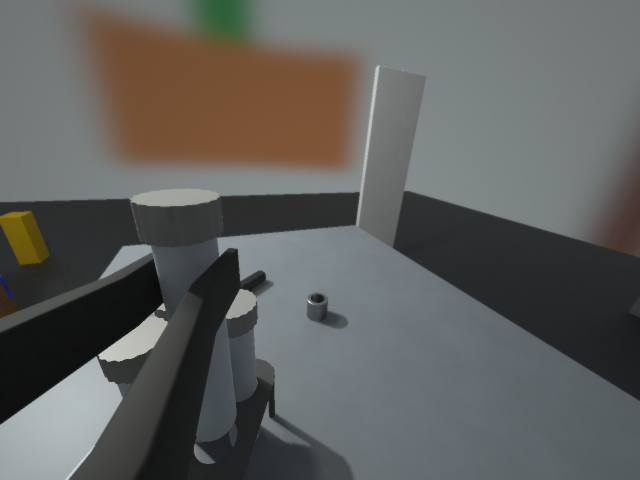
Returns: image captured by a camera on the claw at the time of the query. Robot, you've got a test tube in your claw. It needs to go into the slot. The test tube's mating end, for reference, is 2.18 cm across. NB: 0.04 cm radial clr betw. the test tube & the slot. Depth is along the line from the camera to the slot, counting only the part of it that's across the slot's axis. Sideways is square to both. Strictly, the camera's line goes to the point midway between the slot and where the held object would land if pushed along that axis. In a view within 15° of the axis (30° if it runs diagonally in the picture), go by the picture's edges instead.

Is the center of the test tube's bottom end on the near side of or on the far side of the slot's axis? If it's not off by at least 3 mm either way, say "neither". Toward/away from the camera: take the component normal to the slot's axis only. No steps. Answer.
neither
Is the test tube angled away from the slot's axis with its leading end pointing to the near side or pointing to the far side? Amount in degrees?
0.0°
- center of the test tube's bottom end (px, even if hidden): (215, 419)
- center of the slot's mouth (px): (216, 437)
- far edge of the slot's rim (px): (212, 418)
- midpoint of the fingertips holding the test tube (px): (205, 266)
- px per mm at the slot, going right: 2.2
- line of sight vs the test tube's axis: 33.7°
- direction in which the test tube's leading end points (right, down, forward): [-0.06, 0.92, 0.38]
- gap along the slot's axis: 12.5 mm
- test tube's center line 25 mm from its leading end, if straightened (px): (210, 388)
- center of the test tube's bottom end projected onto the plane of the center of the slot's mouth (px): (218, 433)
